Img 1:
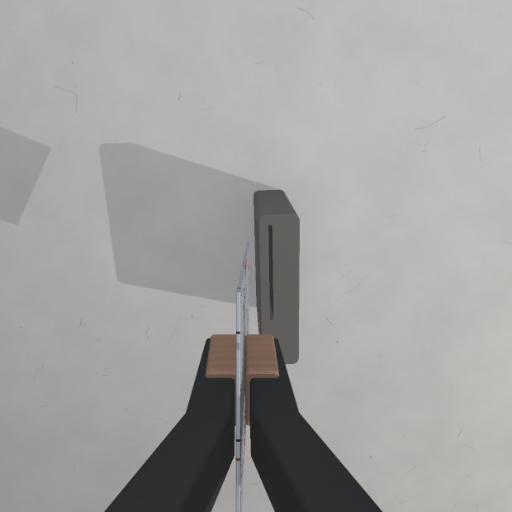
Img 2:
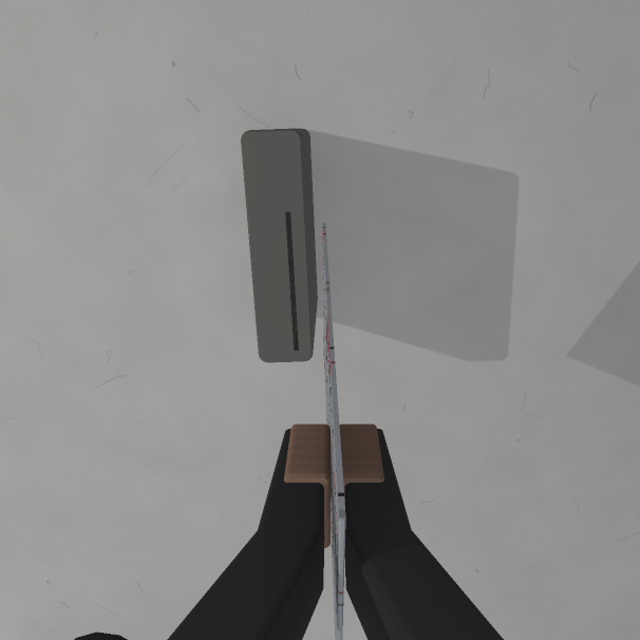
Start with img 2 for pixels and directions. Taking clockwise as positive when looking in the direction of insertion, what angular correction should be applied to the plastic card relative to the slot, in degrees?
-2°
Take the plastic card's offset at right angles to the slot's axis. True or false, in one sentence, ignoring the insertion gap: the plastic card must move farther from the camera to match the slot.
True, it must move farther from the camera.
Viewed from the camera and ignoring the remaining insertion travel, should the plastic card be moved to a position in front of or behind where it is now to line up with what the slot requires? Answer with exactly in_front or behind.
behind
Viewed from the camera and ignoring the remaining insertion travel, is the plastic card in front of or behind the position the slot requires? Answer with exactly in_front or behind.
in_front
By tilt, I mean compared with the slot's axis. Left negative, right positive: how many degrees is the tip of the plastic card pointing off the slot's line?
-5°
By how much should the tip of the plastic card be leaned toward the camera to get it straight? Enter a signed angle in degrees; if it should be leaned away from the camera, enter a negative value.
-14°
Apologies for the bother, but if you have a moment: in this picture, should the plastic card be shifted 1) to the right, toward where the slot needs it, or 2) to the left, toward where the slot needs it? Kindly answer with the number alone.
2
